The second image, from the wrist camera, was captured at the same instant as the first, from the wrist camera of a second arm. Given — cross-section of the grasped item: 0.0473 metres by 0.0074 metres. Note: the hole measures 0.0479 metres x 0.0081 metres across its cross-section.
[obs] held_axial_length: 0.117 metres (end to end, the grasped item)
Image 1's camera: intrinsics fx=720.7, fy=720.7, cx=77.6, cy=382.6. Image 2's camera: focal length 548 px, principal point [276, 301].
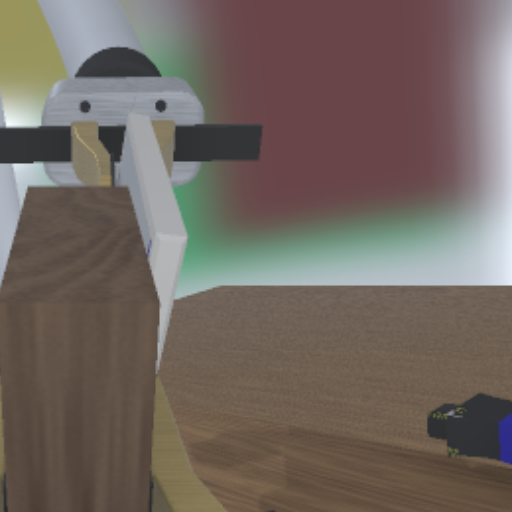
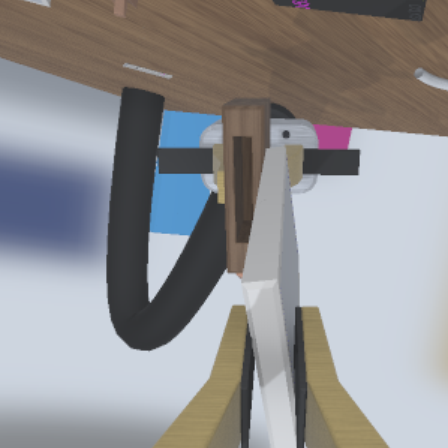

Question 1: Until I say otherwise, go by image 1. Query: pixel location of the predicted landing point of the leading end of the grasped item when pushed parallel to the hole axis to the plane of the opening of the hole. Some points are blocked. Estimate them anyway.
[164, 376]
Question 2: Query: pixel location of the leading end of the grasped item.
[153, 328]
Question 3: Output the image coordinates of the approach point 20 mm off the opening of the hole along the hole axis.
[76, 336]
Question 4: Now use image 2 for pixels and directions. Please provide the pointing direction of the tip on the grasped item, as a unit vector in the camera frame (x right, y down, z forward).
[0.03, -0.48, 0.88]
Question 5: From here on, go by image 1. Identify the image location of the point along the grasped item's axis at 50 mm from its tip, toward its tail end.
[139, 247]
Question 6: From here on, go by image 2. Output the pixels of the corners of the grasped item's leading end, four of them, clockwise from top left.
[269, 150], [282, 148], [295, 254], [284, 255]
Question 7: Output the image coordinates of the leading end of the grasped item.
[283, 204]
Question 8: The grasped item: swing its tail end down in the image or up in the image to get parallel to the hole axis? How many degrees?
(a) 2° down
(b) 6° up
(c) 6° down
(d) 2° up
b
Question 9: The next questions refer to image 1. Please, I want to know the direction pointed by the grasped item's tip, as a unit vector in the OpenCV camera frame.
[0.00, 0.55, -0.84]
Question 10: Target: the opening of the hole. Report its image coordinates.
[76, 375]
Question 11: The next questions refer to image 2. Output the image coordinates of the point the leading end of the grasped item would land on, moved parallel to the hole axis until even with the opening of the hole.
[284, 191]
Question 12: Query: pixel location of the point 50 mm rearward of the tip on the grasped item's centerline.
[280, 254]
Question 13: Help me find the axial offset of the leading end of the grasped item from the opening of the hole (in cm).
2.6 cm
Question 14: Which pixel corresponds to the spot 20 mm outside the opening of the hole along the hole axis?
[239, 202]
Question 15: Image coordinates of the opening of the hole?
[243, 191]
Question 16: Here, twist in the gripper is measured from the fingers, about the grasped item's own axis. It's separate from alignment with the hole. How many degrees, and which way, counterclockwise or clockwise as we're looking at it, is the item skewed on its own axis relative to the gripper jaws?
8 degrees counterclockwise
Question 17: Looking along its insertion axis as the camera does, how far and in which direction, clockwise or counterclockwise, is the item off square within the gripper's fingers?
It's 8° counterclockwise off square in the fingers.
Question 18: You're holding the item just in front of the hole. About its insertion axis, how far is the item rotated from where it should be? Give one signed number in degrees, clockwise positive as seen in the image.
-7°
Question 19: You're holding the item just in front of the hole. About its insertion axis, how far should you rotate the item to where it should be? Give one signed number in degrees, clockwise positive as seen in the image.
+7°
